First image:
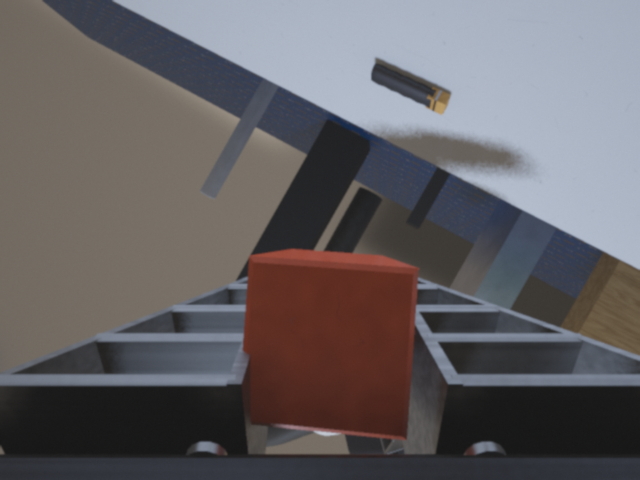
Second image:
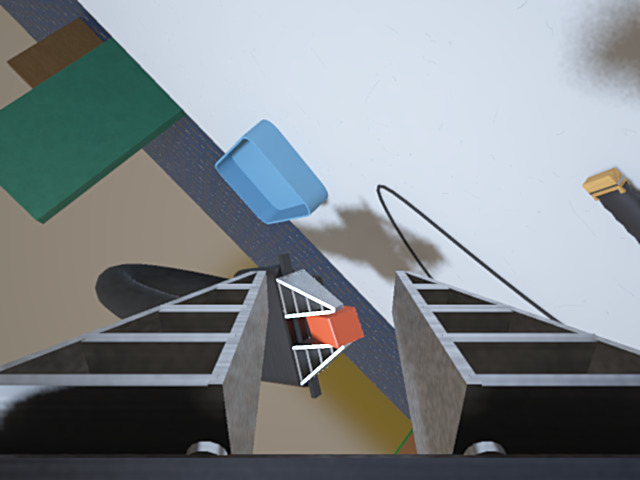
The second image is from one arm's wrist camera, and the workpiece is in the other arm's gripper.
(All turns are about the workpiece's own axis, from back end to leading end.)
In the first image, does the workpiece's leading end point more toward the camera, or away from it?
Away
